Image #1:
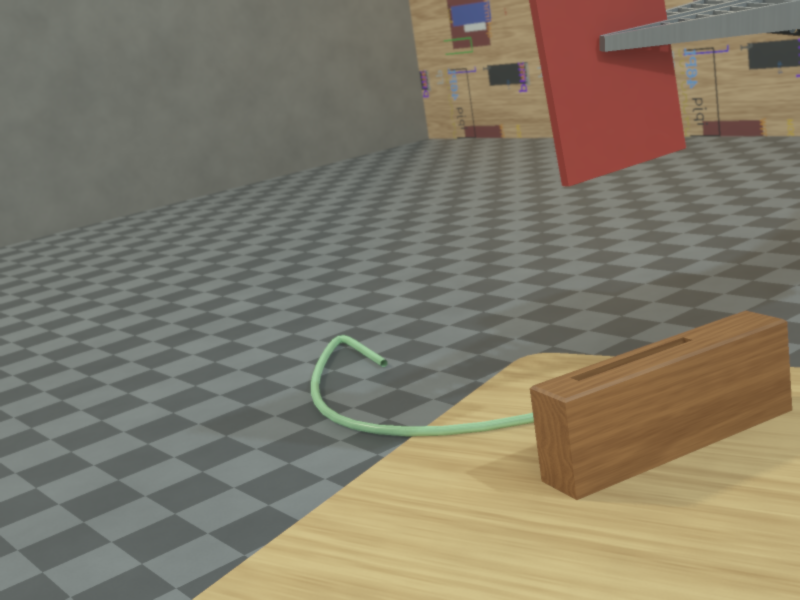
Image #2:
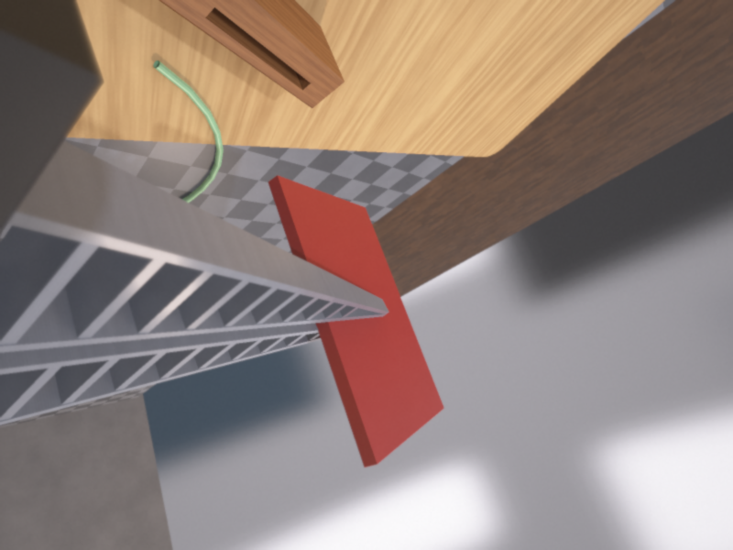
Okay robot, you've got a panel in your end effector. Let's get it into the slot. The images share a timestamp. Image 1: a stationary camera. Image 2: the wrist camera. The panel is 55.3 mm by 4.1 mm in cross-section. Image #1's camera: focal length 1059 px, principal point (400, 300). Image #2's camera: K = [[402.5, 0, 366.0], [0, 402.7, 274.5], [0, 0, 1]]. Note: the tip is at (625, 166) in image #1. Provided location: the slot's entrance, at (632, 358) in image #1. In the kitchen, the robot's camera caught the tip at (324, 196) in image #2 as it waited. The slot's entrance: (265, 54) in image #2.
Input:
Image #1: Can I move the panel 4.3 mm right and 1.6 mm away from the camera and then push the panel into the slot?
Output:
No. That move goes the wrong way. Swing the panel's rear end 3° right, pivoting on its tip. Shift the panel 4.3 mm left and 1.6 mm away from the camera. Then guide it straight in.
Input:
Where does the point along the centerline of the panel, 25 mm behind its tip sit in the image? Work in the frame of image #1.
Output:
(614, 99)
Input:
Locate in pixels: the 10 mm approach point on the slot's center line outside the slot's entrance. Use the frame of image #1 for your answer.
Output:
(630, 334)
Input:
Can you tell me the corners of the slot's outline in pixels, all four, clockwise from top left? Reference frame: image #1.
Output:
(569, 377), (683, 337), (692, 340), (578, 381)
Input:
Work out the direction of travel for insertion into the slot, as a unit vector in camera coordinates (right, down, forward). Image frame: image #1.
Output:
[0.15, 0.95, 0.26]
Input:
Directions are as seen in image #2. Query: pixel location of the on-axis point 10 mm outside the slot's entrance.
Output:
(271, 72)
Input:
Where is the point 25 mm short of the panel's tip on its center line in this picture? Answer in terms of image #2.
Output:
(347, 258)
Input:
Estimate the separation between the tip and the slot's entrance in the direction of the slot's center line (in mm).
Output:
74.8
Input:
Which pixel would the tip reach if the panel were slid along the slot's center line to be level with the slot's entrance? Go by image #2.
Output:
(267, 45)
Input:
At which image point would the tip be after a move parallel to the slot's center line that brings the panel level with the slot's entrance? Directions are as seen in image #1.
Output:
(644, 358)
